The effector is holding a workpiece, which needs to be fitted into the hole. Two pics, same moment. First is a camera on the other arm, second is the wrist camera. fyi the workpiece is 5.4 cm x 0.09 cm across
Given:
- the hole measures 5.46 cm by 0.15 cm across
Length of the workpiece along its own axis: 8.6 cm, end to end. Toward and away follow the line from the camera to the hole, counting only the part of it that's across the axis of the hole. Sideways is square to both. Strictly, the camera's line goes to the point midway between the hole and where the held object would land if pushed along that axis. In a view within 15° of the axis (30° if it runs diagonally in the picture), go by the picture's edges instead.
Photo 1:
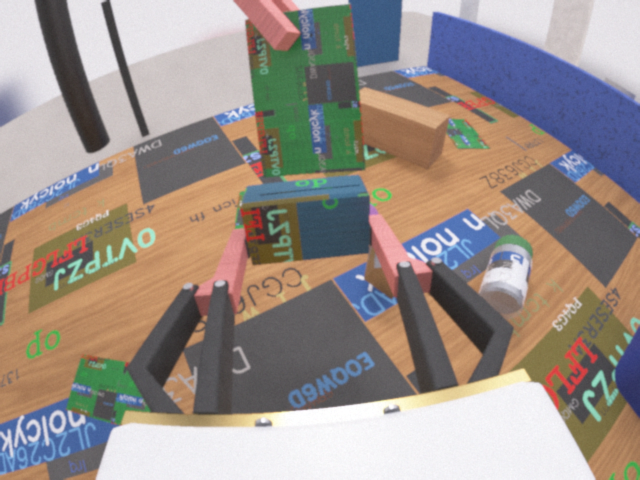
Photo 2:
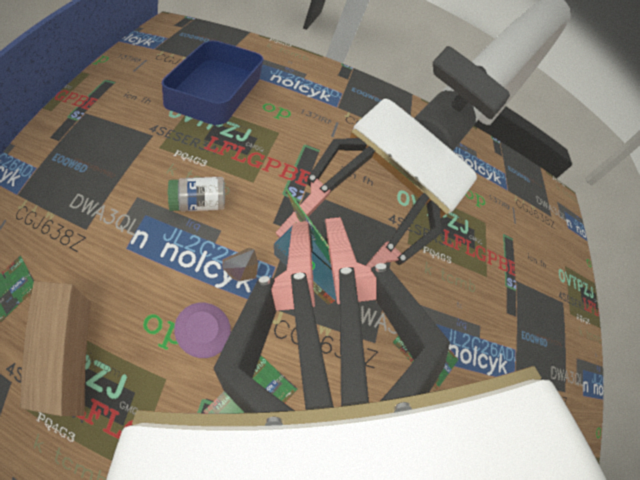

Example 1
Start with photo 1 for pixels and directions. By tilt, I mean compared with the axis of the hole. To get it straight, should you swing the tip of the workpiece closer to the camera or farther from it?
farther
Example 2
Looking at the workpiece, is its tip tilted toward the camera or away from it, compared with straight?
toward
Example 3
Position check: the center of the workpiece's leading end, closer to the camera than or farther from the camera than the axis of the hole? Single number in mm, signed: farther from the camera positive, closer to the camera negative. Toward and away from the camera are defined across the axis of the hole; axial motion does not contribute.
-3.8
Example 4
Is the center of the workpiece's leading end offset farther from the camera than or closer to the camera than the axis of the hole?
Closer
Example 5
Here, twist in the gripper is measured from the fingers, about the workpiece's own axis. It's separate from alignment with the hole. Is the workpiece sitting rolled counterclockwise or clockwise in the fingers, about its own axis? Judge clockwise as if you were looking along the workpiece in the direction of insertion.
Counterclockwise
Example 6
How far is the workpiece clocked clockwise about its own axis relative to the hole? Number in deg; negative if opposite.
12
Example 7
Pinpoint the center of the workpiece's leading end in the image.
(313, 173)
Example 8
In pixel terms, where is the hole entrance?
(309, 189)
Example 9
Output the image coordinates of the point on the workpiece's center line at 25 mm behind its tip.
(308, 125)
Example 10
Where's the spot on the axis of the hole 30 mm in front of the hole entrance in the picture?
(304, 136)
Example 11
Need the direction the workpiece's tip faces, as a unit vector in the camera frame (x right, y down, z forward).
[0.10, 0.92, 0.37]
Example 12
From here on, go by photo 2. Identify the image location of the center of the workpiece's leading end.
(317, 245)
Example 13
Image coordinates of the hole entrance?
(315, 254)
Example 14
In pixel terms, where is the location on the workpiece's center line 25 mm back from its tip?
(316, 241)
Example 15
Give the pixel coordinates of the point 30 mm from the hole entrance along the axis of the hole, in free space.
(319, 244)
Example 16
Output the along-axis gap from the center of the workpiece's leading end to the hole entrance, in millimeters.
10.7
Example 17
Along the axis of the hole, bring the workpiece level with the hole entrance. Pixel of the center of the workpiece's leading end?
(316, 248)
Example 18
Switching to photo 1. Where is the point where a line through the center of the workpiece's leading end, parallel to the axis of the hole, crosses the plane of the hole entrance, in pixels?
(314, 192)
